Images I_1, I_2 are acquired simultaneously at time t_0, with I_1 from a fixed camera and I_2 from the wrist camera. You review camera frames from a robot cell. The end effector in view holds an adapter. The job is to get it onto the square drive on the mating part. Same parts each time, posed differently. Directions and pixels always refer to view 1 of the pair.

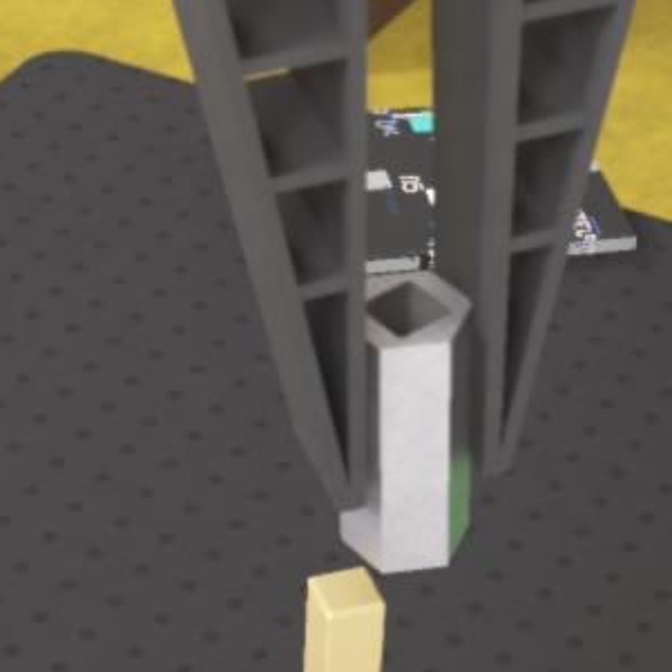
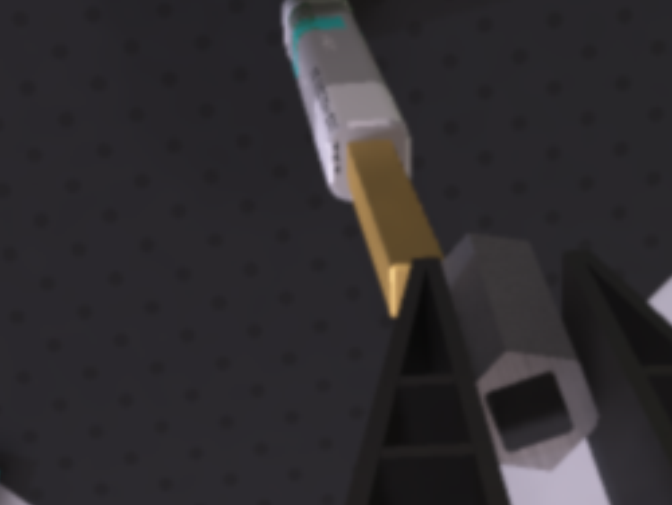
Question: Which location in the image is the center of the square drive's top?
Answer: (347,589)
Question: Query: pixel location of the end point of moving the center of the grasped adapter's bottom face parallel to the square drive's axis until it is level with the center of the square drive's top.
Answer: (402,563)

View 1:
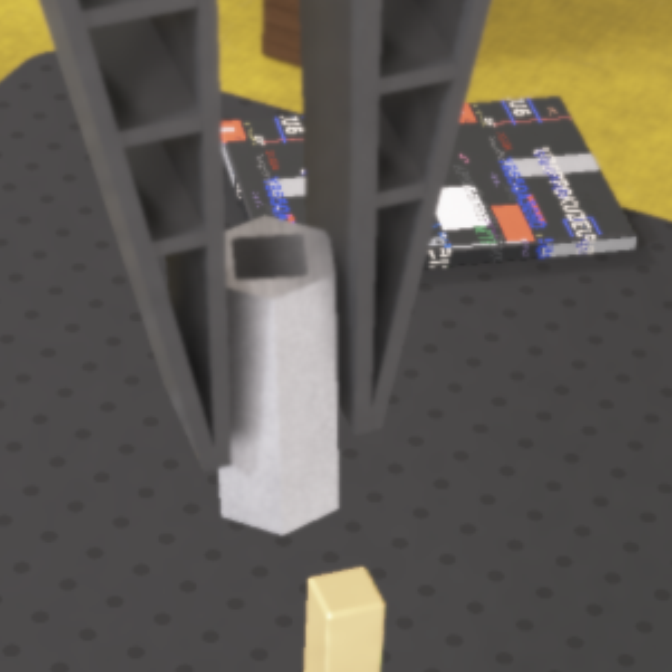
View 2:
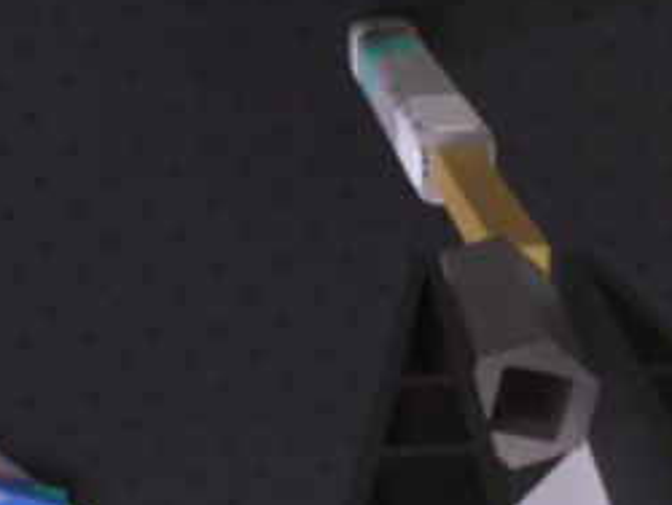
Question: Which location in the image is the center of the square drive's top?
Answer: (347,589)
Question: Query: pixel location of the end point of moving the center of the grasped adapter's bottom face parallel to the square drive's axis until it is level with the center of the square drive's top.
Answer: (274,582)

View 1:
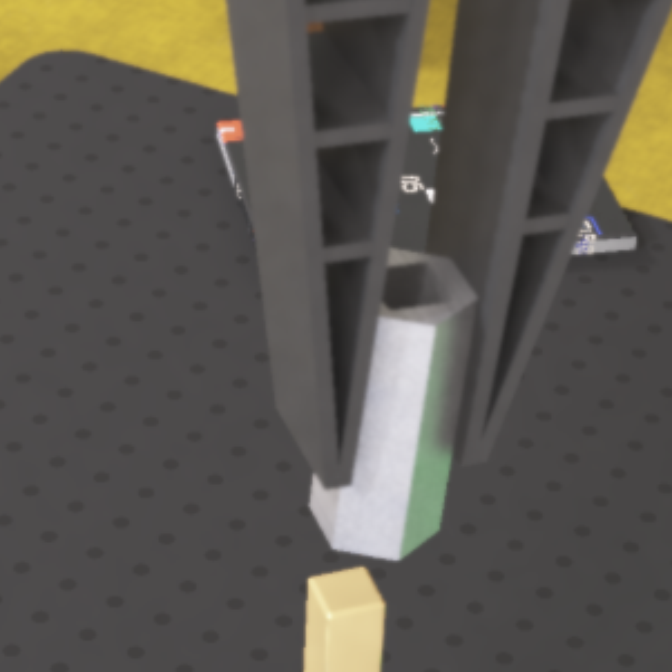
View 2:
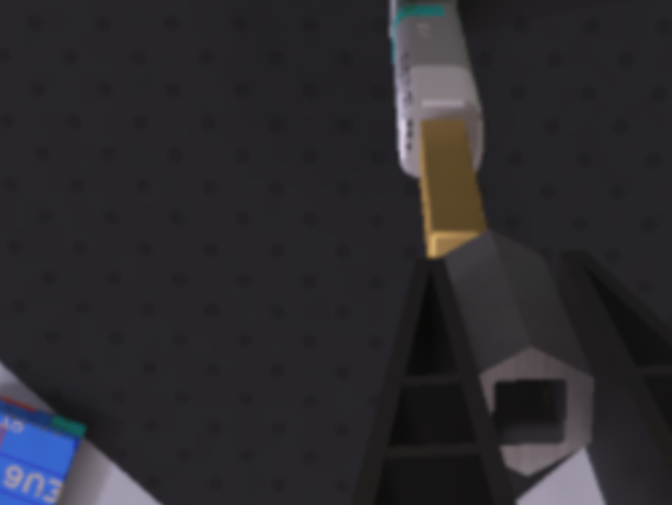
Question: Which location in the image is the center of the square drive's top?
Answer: (347,589)
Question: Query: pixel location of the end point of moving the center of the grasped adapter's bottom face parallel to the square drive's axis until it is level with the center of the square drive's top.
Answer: (369,581)
